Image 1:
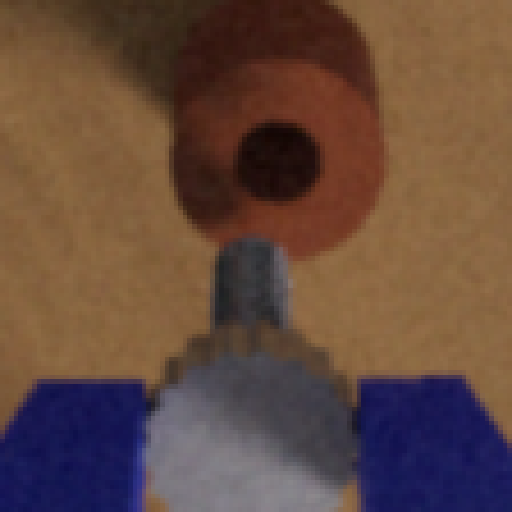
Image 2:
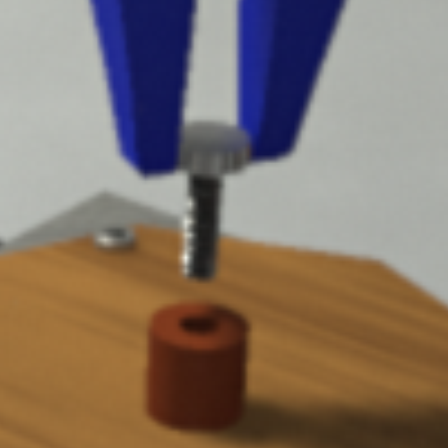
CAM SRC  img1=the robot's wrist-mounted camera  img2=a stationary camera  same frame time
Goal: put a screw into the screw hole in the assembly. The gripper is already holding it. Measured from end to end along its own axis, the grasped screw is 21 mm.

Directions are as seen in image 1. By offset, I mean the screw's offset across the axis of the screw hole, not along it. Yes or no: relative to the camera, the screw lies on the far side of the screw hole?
Yes
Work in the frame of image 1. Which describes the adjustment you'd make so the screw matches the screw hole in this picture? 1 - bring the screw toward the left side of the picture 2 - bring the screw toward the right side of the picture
2
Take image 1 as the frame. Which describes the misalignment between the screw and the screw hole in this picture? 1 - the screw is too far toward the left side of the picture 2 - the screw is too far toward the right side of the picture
1
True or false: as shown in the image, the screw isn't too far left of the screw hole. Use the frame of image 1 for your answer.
False
